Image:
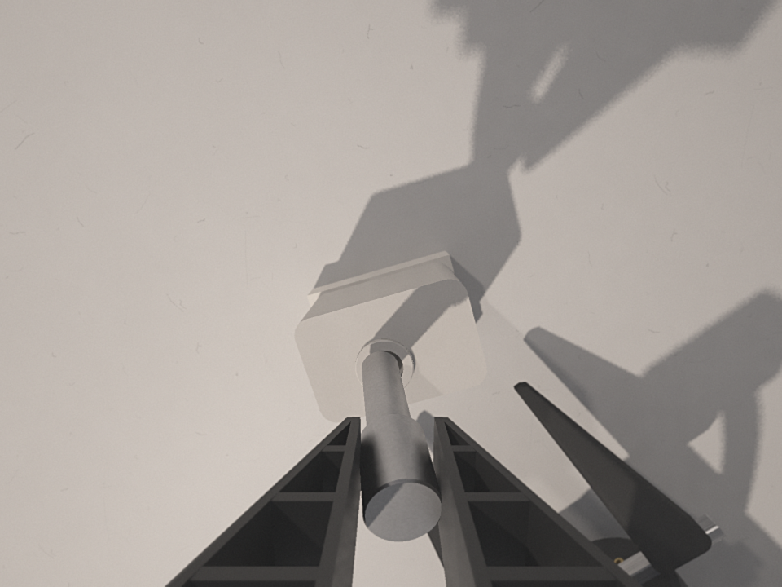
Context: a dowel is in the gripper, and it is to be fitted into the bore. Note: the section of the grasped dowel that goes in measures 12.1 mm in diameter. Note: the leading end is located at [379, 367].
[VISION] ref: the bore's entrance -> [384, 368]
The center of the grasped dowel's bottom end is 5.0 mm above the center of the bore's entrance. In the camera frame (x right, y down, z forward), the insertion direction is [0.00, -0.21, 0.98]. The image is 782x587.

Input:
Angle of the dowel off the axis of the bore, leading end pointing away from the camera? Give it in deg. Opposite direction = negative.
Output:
-8
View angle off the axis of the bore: 22°

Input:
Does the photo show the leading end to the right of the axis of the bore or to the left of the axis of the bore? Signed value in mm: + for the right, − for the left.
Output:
-1.6

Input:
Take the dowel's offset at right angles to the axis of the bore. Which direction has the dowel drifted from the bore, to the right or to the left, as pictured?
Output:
It has drifted to the left.

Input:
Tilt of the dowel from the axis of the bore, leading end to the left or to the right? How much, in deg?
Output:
7° left

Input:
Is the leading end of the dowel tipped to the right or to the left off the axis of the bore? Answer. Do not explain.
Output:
Left

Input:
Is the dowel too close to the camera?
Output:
Yes.

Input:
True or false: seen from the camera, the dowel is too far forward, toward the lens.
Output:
True
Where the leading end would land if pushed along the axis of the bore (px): [380, 362]
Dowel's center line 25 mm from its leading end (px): [387, 413]
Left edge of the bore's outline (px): [365, 367]
